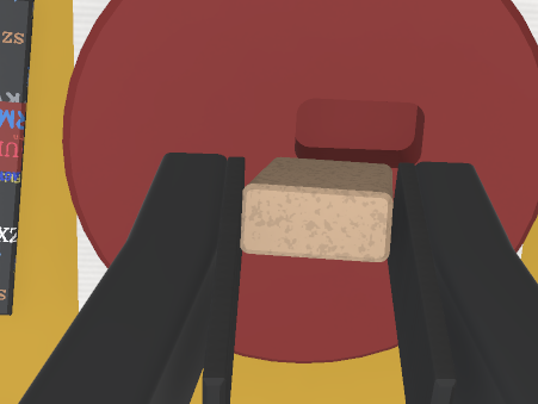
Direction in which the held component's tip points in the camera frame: [0.00, -0.04, 1.00]
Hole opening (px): x=359, y=134
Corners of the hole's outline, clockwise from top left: x=297, y=97, x=426, y=103, x=419, y=169, x=293, y=164
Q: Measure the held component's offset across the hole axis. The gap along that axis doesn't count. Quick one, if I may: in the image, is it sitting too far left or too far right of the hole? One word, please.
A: left
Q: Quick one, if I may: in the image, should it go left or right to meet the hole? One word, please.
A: right
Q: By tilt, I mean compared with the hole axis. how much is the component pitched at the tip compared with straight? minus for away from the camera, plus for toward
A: -16°
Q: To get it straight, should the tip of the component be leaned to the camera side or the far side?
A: Lean it 16° to the camera side.
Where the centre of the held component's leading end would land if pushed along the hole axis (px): x=325, y=147
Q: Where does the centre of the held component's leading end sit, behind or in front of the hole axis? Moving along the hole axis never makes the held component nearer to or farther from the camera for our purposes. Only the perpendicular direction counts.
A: Behind
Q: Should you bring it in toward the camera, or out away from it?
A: In toward the camera
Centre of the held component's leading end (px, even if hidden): x=330, y=188
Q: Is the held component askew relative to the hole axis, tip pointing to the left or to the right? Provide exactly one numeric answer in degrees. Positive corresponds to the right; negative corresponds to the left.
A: 4
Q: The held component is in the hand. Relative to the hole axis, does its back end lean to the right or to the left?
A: Left
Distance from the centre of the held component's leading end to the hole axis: 6.3 mm
